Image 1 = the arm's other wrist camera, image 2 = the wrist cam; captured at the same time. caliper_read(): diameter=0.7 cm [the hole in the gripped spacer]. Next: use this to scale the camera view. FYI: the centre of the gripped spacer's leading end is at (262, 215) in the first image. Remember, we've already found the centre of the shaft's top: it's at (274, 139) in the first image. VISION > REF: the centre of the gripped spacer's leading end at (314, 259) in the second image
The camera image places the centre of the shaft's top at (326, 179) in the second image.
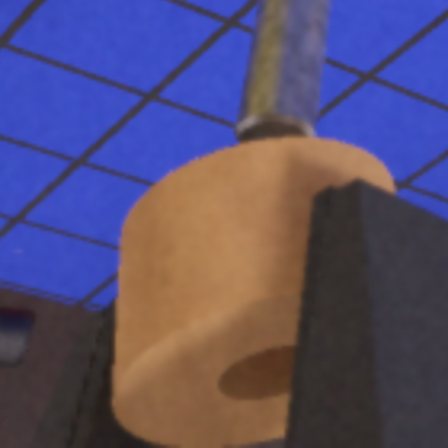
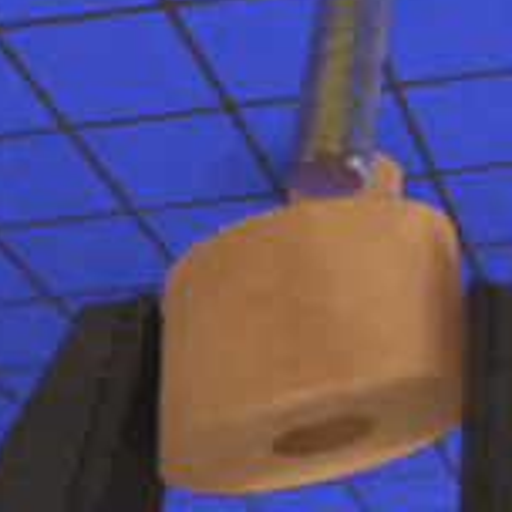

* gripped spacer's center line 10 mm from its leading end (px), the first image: (270, 355)
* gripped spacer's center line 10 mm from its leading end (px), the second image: (323, 416)
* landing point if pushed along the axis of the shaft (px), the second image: (325, 179)
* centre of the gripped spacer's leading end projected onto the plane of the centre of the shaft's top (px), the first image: (273, 139)
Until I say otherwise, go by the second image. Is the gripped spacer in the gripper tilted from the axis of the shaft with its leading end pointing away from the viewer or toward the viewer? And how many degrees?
4° toward
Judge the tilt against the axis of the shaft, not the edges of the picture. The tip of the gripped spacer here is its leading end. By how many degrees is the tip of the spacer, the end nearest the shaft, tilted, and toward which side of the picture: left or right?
12° to the left
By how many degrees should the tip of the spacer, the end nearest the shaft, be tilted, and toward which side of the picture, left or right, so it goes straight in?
12° to the right
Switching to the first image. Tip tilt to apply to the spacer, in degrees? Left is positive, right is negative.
-11°
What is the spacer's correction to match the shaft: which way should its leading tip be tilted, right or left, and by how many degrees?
Right, 11 degrees
